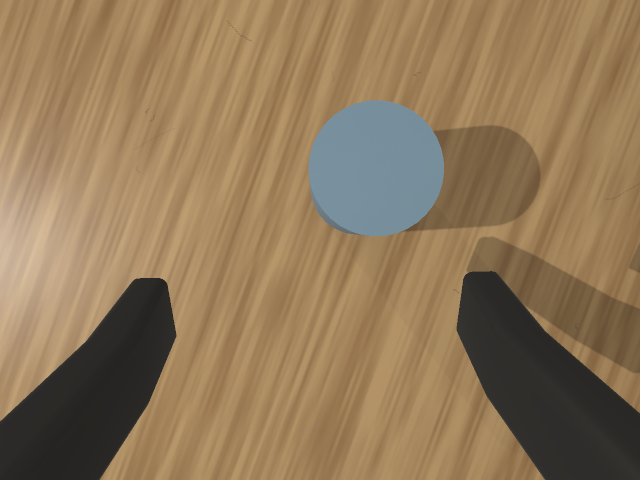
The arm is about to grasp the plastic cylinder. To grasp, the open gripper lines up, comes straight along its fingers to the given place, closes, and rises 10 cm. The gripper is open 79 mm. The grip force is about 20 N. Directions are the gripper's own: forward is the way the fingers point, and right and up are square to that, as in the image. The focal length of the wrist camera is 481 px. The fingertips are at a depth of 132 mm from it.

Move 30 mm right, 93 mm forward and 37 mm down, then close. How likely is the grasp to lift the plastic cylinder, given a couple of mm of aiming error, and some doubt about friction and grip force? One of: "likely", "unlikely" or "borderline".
unlikely
